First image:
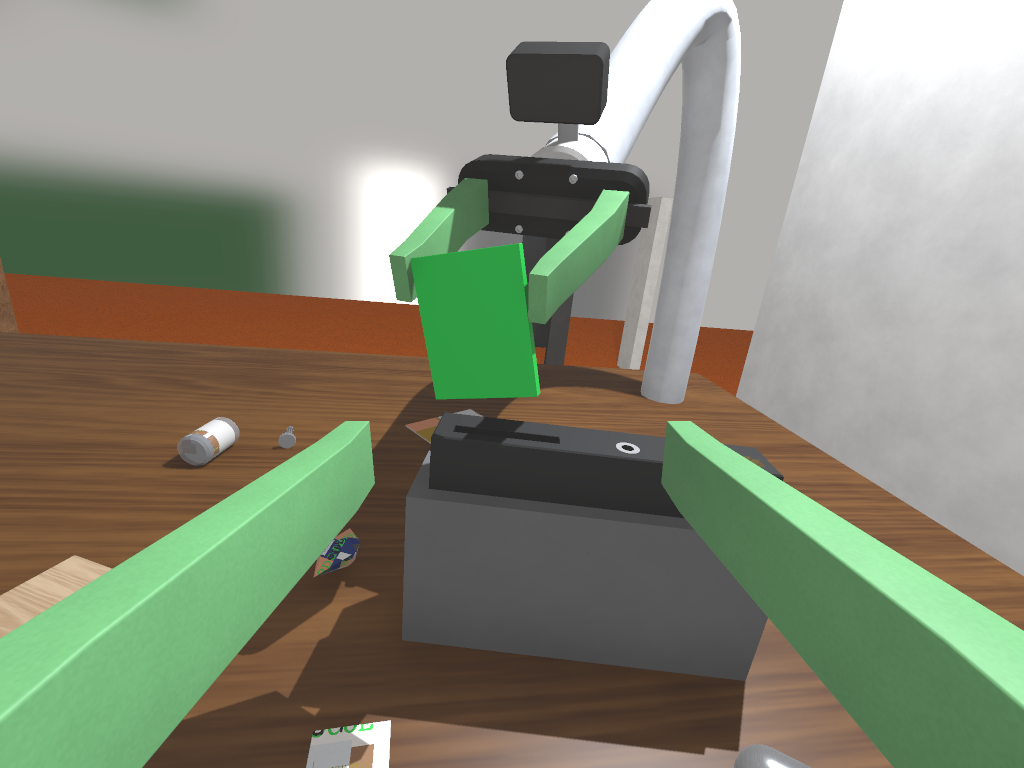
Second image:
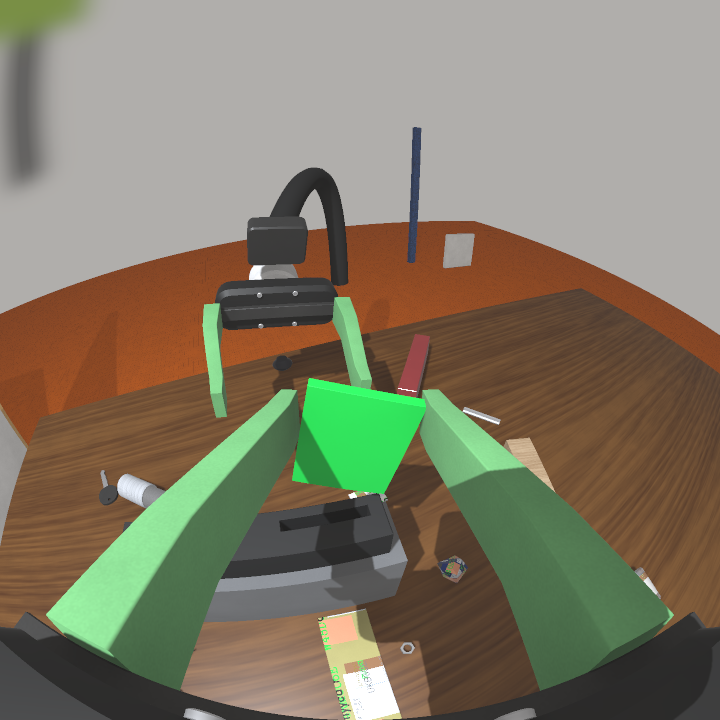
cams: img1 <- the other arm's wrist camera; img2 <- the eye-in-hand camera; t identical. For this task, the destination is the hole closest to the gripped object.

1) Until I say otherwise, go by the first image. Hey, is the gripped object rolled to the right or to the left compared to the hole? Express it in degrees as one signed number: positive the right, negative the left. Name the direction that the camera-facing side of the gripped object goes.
-14

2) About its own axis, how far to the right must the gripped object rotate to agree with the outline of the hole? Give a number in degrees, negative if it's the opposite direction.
14

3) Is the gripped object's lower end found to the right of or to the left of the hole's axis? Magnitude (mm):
Left, 11.0 mm

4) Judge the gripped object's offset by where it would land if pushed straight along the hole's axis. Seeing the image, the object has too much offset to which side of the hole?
The left

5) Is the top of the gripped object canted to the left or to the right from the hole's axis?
Left

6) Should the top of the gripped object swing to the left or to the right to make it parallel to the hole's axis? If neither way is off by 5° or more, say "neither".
Right

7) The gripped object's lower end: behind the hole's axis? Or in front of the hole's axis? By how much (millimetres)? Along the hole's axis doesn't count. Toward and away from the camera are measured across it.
In front, 7.0 mm

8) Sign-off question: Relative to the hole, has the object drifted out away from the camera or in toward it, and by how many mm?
In toward the camera, 7.0 mm
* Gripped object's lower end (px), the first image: x=486, y=396
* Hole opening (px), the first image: x=506, y=434
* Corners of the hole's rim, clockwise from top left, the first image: x=455, y=425, x=559, y=436, x=559, y=443, x=452, y=431
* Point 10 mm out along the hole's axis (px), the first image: x=508, y=415
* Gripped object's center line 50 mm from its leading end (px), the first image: x=470, y=286
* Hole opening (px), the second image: x=324, y=518
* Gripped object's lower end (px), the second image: x=338, y=484
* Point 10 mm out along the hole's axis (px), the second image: x=323, y=510
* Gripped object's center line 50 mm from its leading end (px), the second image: x=360, y=419
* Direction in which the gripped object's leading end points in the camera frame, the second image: [-0.23, 0.82, 0.53]
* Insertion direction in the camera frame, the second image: [0.00, 0.83, 0.56]
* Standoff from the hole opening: 21.4 mm
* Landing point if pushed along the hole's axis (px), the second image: x=340, y=504
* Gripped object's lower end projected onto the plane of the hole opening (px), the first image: x=483, y=438
